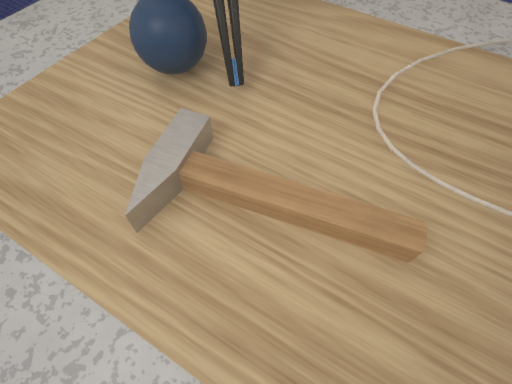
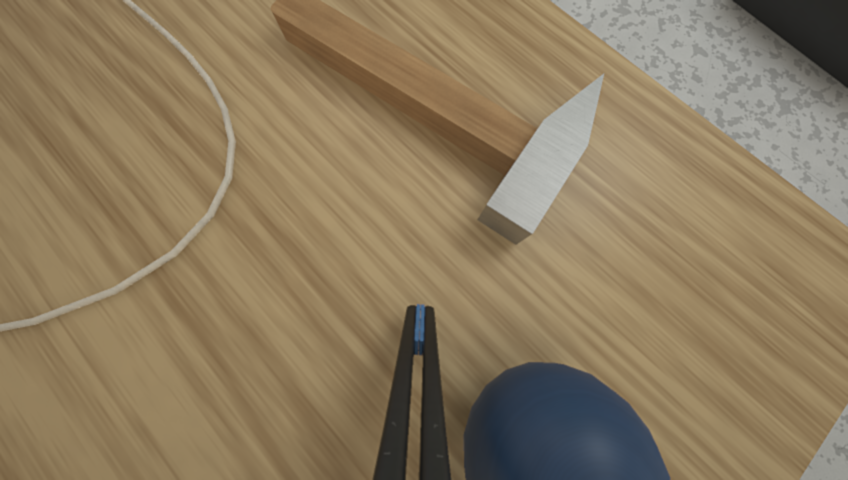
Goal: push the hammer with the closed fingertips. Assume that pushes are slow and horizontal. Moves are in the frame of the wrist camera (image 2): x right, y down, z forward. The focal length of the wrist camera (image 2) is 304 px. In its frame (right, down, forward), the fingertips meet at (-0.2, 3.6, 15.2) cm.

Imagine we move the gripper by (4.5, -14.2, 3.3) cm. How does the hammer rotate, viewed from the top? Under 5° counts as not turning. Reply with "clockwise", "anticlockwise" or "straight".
clockwise

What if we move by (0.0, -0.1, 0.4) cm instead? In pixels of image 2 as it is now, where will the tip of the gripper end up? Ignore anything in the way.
(420, 308)

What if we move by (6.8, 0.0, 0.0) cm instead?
(555, 311)

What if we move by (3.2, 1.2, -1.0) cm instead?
(488, 342)

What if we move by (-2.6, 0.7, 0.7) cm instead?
(370, 322)
